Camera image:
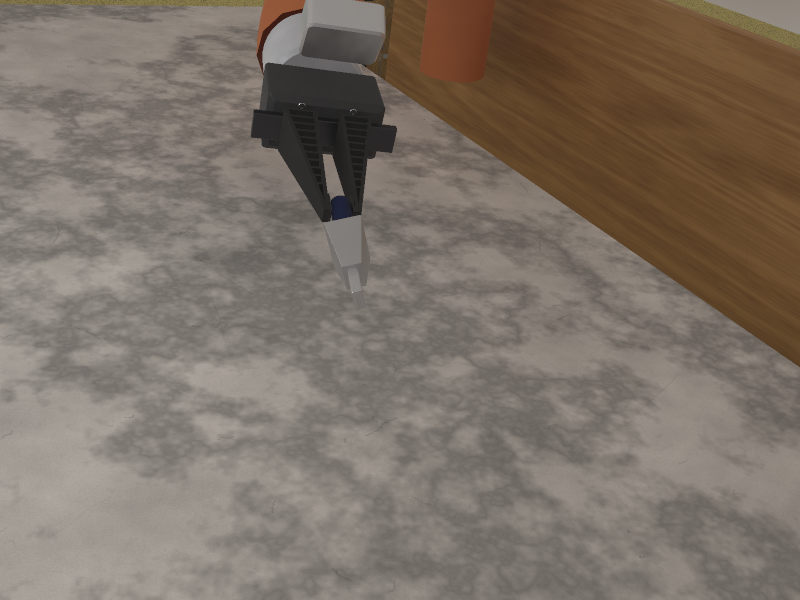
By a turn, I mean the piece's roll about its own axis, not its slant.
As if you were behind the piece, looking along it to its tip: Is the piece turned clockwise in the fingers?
Yes

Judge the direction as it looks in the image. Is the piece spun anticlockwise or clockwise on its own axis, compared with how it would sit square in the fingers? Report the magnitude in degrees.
Anticlockwise, 20.6 degrees
